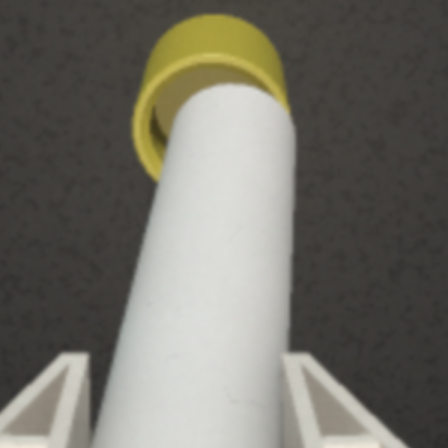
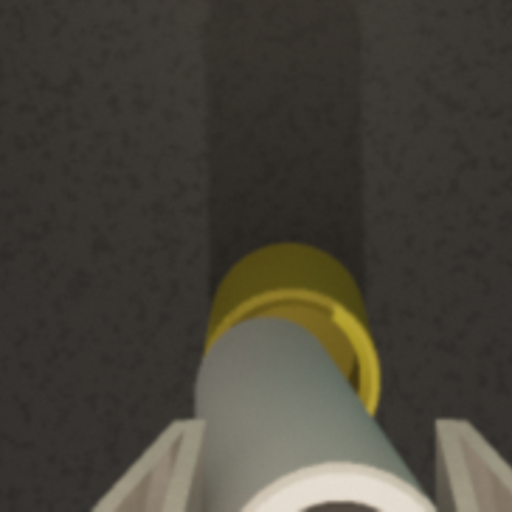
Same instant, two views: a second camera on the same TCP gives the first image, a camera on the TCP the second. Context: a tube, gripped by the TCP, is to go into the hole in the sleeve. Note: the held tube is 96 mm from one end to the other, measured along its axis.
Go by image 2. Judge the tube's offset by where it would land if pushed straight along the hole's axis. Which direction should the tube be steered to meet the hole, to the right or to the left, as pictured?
It should be steered to the right.

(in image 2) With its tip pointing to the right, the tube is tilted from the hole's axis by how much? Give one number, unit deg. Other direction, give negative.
-4

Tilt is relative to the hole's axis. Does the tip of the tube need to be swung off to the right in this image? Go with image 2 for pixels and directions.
Yes.

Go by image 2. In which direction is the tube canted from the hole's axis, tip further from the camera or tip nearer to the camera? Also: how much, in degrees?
9 deg further

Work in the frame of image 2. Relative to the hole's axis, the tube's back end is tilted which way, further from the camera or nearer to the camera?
nearer

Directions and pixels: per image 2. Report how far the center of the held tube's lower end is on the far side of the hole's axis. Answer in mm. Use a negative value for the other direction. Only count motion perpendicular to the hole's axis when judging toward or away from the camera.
-0.2

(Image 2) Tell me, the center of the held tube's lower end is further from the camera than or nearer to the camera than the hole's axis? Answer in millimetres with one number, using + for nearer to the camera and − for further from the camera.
+0.2
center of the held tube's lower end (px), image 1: (233, 140)
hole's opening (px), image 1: (212, 130)
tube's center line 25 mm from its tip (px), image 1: (222, 214)
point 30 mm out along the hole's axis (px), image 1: (209, 192)
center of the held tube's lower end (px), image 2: (266, 391)
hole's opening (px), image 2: (290, 381)
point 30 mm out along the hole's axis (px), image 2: (293, 458)
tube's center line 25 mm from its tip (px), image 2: (277, 425)
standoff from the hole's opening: 4.7 mm
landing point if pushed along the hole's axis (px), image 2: (266, 381)
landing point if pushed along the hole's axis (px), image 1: (233, 131)

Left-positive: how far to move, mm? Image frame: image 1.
3.8 mm
